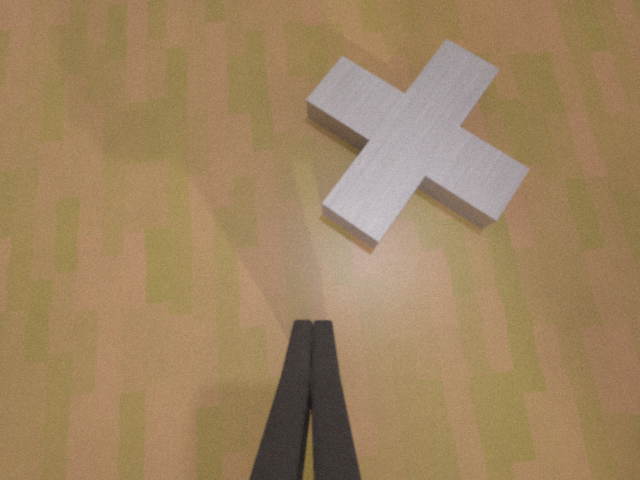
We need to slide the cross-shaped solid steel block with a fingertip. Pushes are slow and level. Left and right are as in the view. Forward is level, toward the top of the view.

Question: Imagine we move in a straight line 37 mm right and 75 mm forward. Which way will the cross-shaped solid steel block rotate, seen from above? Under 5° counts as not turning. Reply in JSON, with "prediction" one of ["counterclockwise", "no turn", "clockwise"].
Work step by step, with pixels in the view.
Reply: The push goes from (313, 340) to (402, 156).
In the view, it goes mostly up.
The center of mass is at (411, 141).
The push's line passes through the center of mass.
Pushing up, through the center of mass, slides it with almost no turn.
Answer: {"prediction": "no turn"}

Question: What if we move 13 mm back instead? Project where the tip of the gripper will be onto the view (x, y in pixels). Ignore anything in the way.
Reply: (313, 376)
